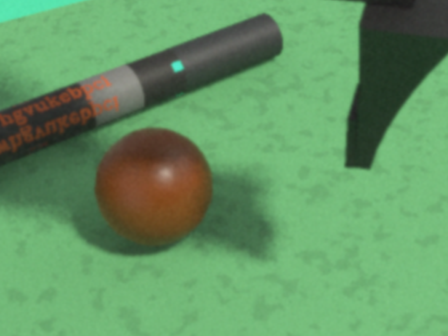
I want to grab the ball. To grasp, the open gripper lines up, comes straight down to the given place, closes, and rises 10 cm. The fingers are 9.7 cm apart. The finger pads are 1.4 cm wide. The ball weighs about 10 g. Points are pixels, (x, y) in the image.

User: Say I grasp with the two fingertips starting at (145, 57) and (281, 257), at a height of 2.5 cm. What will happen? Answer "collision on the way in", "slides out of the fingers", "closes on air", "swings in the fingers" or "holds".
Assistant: slides out of the fingers
